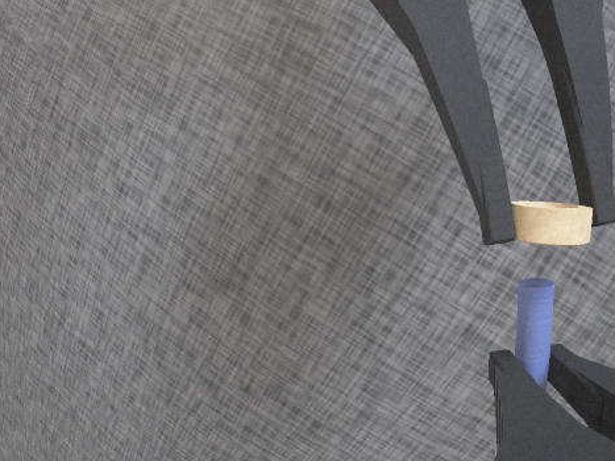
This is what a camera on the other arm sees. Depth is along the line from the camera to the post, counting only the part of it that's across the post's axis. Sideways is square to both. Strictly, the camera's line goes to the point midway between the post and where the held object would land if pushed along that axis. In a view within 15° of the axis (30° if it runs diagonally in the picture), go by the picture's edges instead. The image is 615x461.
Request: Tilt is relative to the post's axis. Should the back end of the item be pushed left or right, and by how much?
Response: Left, 5°
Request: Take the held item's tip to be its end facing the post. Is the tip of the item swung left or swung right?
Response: It's swung left.
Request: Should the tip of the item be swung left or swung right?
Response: It should be swung right.
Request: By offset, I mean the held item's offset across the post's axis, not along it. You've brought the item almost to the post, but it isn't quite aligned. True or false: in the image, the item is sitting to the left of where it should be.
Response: False
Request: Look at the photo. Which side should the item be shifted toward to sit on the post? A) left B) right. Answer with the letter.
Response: A
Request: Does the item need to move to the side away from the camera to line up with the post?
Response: Yes
